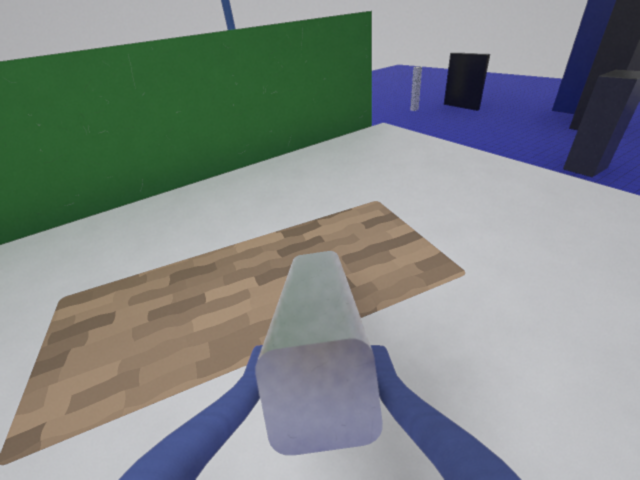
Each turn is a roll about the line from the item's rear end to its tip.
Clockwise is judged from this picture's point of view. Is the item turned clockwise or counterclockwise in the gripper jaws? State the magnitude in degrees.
8 degrees counterclockwise
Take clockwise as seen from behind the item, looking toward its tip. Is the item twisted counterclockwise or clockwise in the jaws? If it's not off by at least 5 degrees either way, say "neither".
Counterclockwise
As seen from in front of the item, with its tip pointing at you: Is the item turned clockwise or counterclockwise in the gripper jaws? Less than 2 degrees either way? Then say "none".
Clockwise
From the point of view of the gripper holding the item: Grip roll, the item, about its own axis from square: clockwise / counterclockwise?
Counterclockwise
